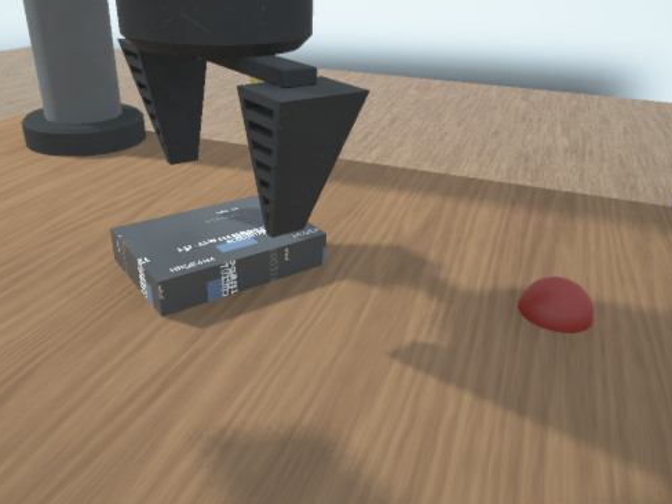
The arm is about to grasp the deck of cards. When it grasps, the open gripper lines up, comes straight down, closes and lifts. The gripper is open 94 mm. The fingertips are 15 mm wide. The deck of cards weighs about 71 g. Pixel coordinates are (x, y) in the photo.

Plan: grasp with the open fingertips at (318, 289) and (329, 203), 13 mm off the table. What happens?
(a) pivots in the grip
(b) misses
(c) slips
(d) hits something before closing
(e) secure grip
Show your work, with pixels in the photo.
Way in: clear.
The fingers overlap it by 4 mm from their tips.
They meet a corner or a slope.
That's too steep for friction to hold.
Answer: c
